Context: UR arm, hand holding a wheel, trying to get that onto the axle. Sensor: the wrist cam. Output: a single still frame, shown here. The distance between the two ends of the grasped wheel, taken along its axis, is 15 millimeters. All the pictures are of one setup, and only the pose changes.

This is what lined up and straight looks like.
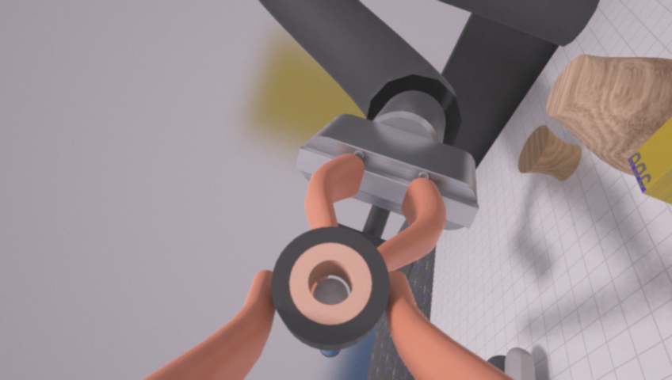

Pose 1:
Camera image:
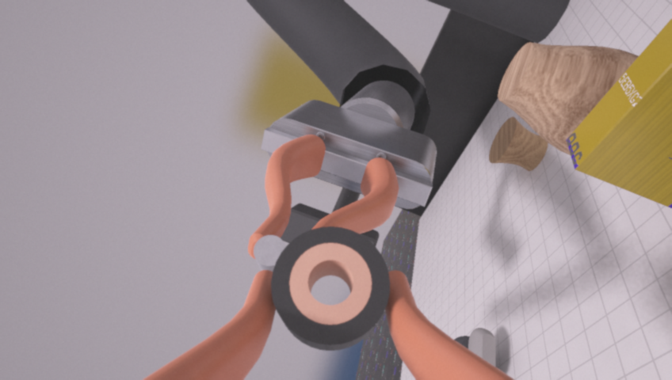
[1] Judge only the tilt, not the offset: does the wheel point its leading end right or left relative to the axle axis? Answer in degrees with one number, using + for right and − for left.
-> 1
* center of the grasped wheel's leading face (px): (330, 295)
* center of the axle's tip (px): (269, 250)
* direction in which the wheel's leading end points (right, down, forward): [-0.01, 0.44, 0.90]
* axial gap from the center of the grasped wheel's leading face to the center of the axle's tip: 6 mm

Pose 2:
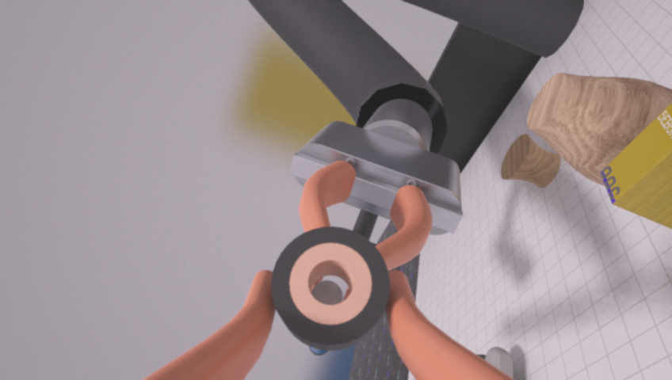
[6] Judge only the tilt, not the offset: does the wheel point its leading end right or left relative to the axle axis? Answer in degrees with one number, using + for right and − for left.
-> 2
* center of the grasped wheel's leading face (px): (330, 295)
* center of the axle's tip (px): (326, 296)
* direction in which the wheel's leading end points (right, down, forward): [-0.01, 0.44, 0.90]
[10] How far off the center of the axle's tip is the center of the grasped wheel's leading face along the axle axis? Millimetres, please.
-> Unclear when looking along the axis: probably 6 to 20 mm. A look from the side would settle it.

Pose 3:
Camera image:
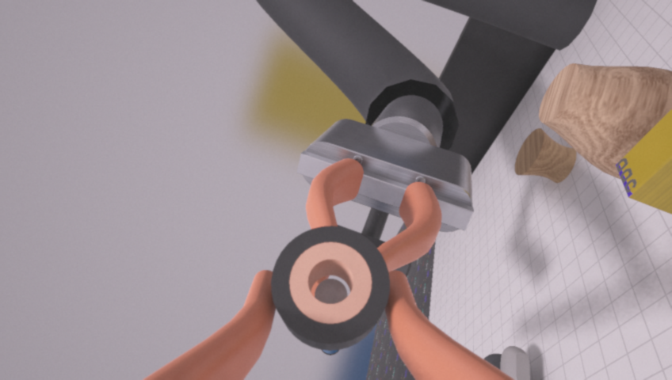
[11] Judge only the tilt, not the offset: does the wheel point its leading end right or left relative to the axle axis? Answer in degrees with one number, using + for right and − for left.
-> 0
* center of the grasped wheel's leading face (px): (330, 295)
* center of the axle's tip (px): (330, 294)
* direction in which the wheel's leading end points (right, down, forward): [-0.01, 0.45, 0.89]
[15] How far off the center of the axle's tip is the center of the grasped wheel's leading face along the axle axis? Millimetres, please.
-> Unclear when looking along the axis: probably 4 to 18 mm. A look from the side would settle it.
